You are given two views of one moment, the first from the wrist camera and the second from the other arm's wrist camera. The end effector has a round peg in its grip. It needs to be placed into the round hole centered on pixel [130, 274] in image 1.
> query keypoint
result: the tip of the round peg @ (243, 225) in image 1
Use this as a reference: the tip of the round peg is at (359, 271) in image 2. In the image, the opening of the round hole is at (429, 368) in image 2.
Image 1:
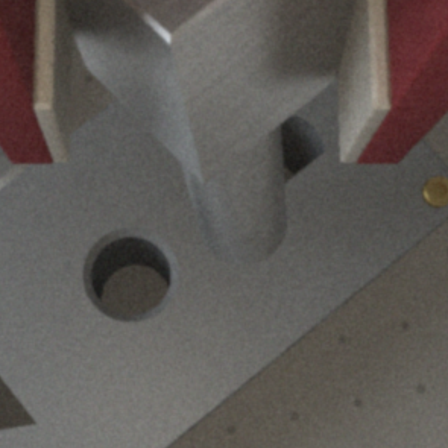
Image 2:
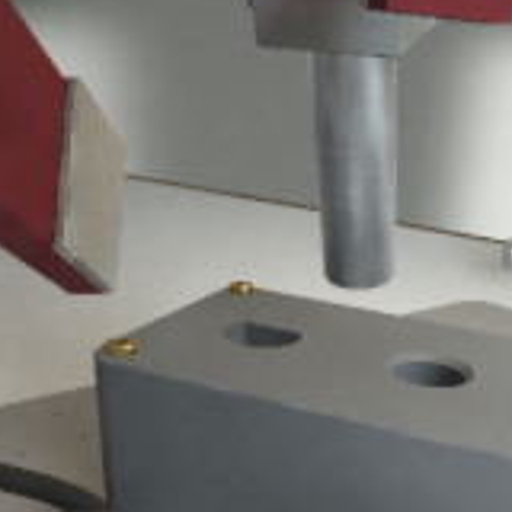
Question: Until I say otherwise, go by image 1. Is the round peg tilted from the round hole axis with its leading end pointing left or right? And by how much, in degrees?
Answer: 9° right

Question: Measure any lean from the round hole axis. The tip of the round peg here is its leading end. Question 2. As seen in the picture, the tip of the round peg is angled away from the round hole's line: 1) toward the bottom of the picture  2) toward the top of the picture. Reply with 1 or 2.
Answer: 1

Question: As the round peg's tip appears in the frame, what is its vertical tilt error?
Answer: Tip tilted down

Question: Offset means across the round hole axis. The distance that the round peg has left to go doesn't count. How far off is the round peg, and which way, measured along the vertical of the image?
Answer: 6.1 mm toward the top

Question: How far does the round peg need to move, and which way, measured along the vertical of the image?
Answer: 6.1 mm toward the bottom
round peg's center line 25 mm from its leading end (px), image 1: (231, 153)
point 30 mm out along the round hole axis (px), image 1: (123, 241)
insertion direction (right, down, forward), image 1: [0.00, 0.14, 0.99]
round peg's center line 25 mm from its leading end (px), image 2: (355, 157)
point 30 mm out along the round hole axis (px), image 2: (448, 224)
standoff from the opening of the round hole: 15.5 mm
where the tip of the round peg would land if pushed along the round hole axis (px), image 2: (354, 338)
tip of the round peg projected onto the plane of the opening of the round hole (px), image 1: (236, 243)

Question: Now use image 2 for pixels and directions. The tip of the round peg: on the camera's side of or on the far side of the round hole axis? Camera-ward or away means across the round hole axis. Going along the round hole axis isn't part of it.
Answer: far side

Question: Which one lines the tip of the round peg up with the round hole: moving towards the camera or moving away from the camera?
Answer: towards
